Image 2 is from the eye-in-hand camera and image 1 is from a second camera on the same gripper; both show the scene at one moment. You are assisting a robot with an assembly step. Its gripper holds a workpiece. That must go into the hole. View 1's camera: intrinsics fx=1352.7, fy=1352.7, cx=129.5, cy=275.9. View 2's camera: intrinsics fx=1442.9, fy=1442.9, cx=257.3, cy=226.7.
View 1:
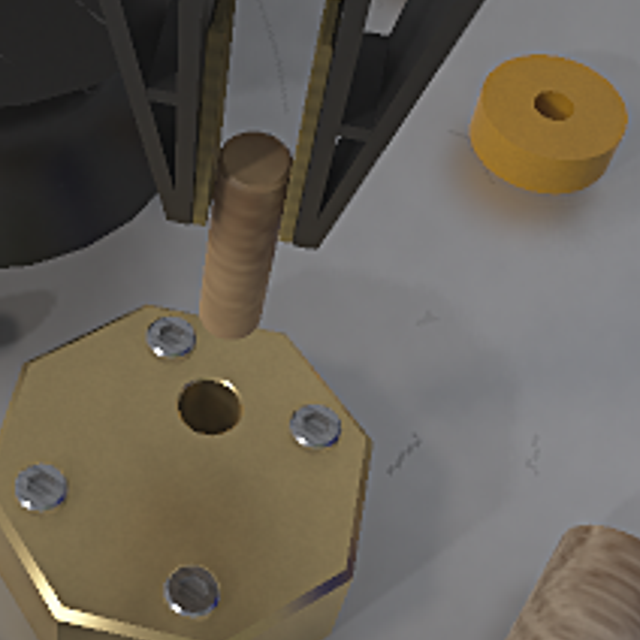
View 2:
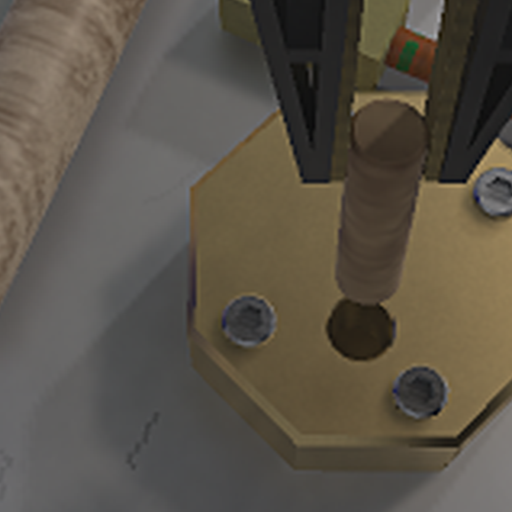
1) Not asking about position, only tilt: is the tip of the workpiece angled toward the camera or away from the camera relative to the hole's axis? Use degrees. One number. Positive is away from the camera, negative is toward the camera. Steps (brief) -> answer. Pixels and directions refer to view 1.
If it were straight, the workpiece would be seen about 35° from end-on
It's seen about 29° from end-on
Its back end leans 35 - 29 = 6° toward the camera, so its tip points away from the camera
Final answer: 6

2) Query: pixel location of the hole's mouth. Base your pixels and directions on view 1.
[210, 405]

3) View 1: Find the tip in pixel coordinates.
[229, 314]

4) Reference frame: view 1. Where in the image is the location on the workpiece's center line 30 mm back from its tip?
[253, 174]

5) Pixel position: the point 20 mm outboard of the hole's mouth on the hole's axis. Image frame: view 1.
[223, 321]

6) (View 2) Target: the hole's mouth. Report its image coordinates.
[360, 327]

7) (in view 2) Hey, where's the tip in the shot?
[367, 275]

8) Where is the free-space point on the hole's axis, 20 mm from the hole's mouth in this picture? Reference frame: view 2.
[372, 281]

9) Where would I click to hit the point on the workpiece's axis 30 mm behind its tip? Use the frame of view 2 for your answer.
[386, 145]

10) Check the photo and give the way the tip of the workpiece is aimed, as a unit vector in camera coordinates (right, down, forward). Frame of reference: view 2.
[0.01, 0.44, 0.90]

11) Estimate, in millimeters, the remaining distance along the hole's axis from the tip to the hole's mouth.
21.9 mm

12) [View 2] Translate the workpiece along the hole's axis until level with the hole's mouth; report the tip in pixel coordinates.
[355, 326]

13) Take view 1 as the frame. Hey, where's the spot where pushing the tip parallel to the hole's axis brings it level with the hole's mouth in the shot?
[214, 407]

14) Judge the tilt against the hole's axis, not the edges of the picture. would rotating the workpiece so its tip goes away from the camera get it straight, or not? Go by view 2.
yes
